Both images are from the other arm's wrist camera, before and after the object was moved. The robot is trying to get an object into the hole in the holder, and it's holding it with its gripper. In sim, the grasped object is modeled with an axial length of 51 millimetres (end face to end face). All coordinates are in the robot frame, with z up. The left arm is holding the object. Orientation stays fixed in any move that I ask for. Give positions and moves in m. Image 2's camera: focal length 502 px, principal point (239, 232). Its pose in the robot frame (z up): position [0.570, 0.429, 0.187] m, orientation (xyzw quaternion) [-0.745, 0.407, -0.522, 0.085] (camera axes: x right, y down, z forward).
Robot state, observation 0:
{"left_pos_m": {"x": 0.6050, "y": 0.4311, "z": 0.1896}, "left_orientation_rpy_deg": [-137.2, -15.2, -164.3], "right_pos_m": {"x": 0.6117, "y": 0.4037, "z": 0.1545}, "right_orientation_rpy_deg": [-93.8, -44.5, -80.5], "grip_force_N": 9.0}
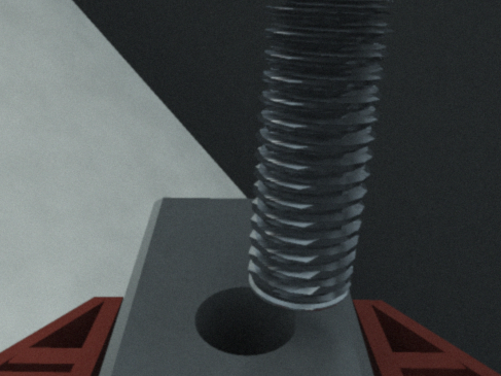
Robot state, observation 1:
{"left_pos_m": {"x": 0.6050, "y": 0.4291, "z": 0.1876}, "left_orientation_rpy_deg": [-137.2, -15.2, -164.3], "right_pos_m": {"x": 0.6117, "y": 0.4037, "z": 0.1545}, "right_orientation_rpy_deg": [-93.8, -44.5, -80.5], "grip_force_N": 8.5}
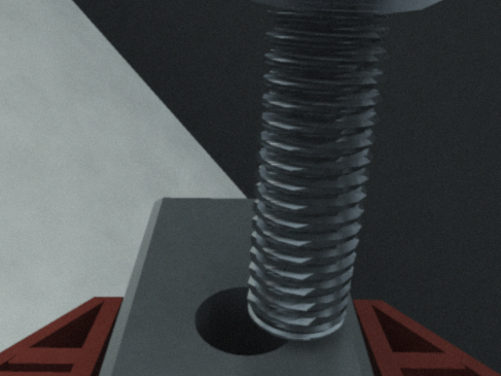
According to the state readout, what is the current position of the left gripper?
{"x": 0.6050, "y": 0.4291, "z": 0.1876}
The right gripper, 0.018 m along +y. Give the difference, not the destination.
{"x": 0.0000, "y": 0.0180, "z": 0.0000}
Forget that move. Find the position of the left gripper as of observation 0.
{"x": 0.6050, "y": 0.4311, "z": 0.1896}
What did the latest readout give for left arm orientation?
[-137.2, -15.2, -164.3]
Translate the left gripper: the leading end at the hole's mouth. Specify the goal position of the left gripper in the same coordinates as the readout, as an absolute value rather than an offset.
{"x": 0.6043, "y": 0.4315, "z": 0.1845}
